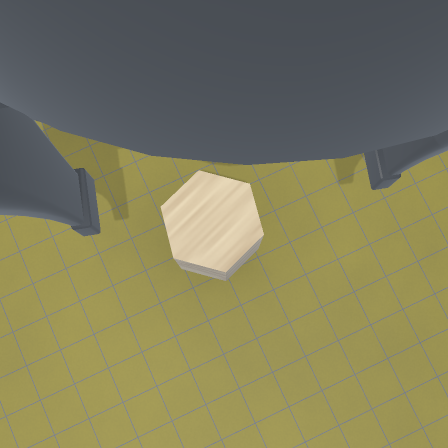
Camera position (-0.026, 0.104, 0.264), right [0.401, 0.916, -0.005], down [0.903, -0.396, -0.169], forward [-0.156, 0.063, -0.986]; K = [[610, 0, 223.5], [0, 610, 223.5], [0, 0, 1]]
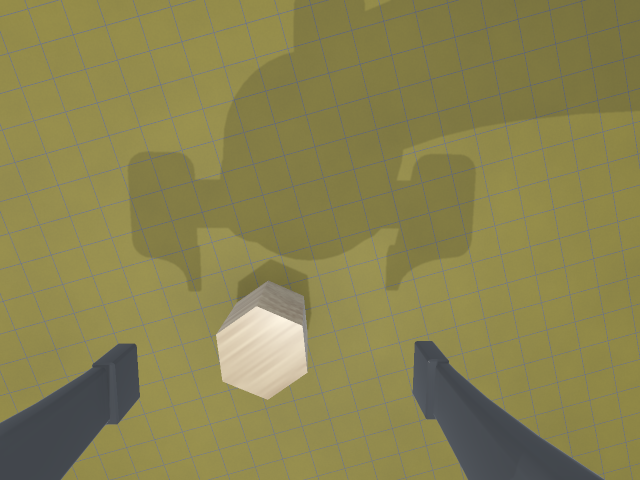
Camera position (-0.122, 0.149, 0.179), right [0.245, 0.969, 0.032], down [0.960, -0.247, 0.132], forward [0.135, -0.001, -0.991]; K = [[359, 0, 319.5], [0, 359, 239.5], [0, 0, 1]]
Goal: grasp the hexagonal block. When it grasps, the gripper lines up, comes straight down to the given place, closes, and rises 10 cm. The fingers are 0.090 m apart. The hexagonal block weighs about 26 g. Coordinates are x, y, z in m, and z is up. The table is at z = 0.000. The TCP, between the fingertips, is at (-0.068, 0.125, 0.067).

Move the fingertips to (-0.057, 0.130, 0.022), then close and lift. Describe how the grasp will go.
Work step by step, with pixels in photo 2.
Open fingertips: (203, 341) and (399, 339)
Their height above the table: 0.022 m
Way in: clear.
The fingers overlap it by 0.020 m from their tips.
Width at the pads: 0.033 m
Once gripped, the pads press on it head-on.
Weight: about 26 g
Center of mass: (267, 333), 0.003 m horizontally from the middle of where it's gripped
The pads can hold that.
Answer: It's held firmly, and lifts cleanly.
